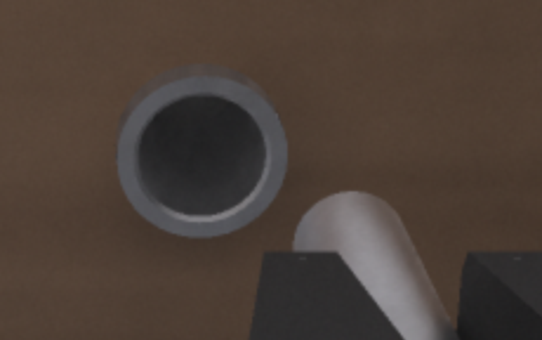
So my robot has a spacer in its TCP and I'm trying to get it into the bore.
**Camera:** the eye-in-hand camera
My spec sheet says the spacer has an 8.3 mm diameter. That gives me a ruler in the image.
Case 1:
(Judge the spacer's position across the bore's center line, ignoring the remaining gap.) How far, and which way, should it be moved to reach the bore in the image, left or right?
9.0 mm left
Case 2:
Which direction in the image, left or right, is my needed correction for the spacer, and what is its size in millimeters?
Left, 9.0 mm
